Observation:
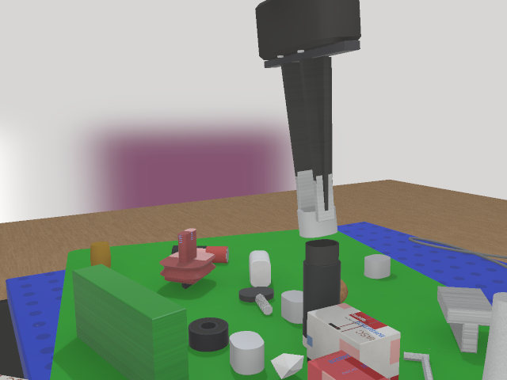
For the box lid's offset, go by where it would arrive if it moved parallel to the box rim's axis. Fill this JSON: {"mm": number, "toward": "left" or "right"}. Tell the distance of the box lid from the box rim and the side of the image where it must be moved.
{"mm": 3, "toward": "right"}

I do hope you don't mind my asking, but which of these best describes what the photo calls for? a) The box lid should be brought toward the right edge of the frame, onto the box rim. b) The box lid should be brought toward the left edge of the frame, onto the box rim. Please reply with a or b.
a

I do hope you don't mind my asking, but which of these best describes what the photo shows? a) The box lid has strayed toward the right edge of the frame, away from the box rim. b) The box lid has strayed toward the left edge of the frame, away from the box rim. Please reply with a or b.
b

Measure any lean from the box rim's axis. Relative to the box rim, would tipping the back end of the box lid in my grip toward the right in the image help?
Yes
